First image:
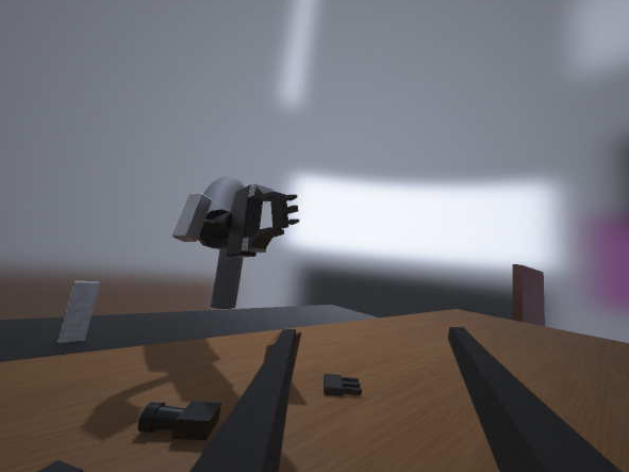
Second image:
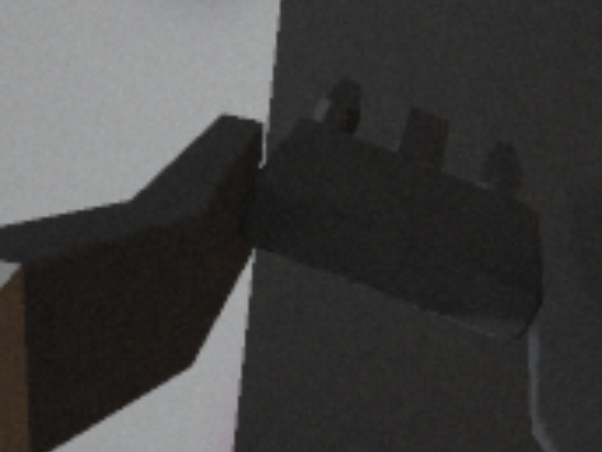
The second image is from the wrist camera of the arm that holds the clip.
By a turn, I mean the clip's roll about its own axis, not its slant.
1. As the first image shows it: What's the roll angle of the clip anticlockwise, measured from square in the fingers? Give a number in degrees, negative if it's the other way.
11
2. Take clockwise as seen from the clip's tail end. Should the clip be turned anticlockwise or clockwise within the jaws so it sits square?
Anticlockwise
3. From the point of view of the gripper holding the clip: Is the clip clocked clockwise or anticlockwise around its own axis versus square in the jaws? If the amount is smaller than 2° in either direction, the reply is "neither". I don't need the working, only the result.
Clockwise
